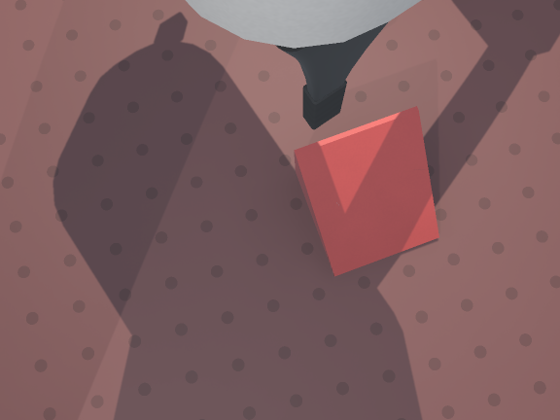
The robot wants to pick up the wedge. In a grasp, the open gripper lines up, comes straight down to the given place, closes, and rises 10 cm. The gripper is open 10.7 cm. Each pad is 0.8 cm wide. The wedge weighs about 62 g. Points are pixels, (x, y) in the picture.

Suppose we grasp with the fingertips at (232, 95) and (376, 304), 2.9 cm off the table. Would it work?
No.
